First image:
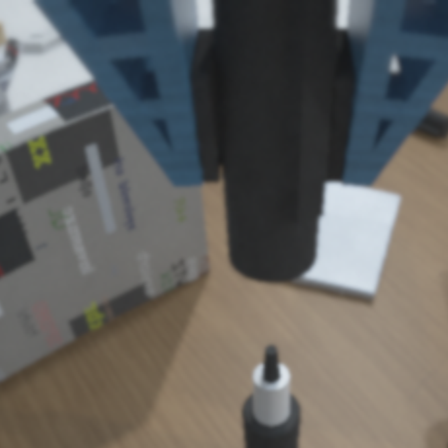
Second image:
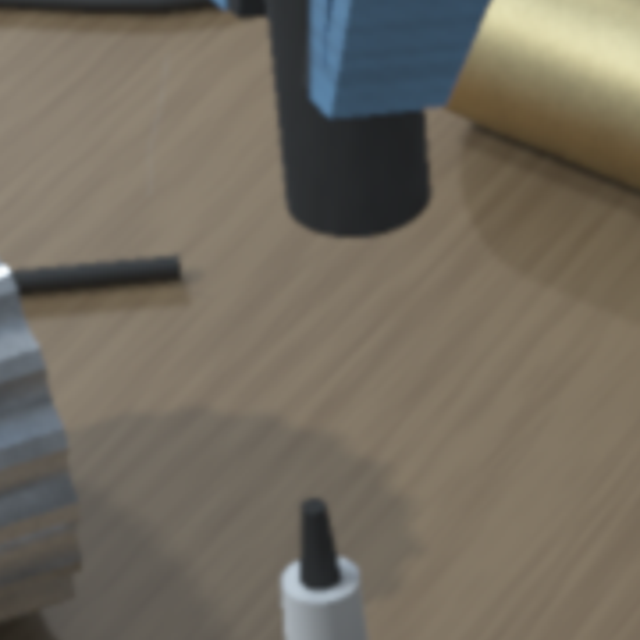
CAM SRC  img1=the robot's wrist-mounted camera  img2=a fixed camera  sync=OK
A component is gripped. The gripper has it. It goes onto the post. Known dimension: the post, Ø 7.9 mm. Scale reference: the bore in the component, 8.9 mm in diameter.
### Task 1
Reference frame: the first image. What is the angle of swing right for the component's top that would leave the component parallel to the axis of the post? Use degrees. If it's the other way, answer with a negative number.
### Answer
0
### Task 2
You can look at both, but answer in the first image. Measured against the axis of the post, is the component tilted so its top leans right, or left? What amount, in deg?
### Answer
0°
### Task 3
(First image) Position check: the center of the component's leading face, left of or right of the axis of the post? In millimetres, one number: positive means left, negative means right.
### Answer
-0.2
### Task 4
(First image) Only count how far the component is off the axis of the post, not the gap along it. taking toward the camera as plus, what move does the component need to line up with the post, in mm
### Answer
-7.0 mm
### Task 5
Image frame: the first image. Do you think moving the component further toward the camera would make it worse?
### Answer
Yes
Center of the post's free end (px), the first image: (271,349)
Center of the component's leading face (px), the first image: (272,254)
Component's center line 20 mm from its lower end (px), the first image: (272,132)
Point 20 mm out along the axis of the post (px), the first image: (271,271)
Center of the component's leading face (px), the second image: (358,200)
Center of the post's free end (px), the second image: (313,505)
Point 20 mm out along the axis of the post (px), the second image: (295,319)
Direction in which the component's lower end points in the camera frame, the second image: [0.02, 0.78, 0.62]
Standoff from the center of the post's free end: 29.6 mm
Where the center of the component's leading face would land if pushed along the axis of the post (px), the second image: (383,480)
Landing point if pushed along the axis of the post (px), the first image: (272,379)
